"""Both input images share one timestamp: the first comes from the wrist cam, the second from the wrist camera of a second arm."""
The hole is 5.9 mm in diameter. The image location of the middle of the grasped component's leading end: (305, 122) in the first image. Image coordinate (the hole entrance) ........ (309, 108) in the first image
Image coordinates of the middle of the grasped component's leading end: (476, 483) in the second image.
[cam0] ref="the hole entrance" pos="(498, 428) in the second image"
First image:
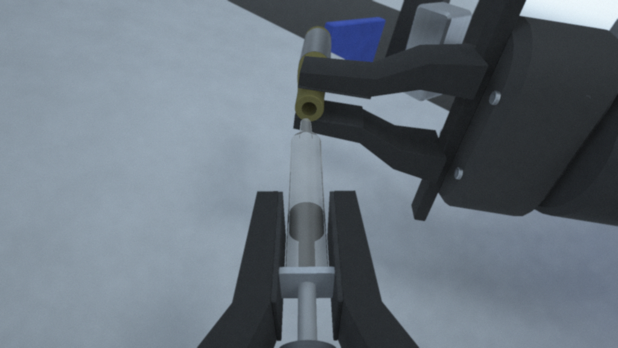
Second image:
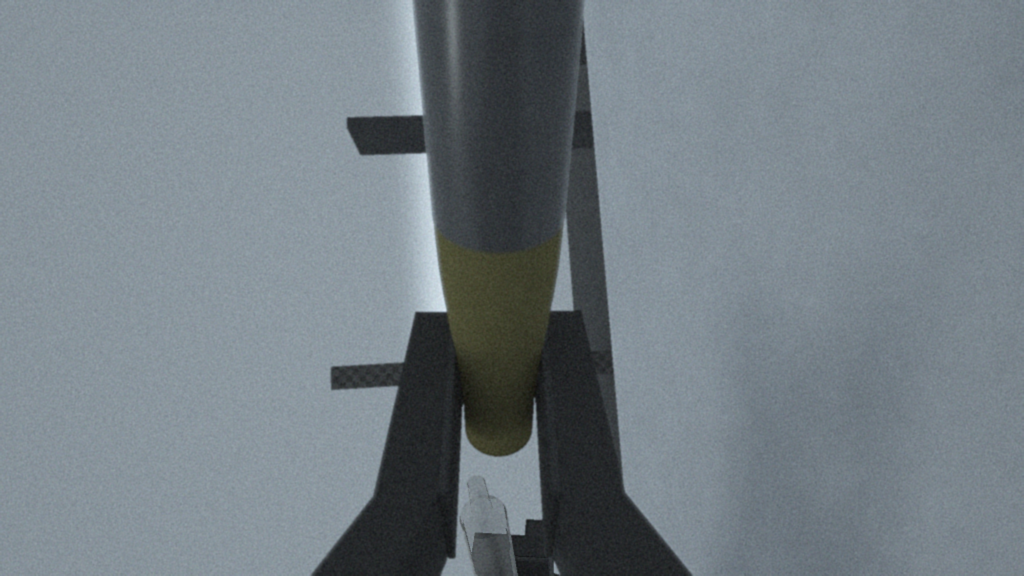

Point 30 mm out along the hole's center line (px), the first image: (303, 151)
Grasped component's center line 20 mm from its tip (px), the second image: (488, 539)
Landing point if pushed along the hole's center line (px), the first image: (309, 98)
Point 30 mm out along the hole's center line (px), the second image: (498, 514)
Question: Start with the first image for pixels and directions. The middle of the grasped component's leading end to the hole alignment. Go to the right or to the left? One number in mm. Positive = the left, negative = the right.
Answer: -0.6
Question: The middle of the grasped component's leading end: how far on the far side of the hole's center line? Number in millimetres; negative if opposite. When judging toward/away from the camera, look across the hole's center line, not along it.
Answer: -4.3
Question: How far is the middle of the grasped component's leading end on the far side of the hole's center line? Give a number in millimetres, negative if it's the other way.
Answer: -4.3
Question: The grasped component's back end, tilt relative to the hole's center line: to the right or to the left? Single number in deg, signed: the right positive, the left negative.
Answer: 4.7
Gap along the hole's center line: 18.7 mm
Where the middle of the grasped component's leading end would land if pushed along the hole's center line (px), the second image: (473, 425)
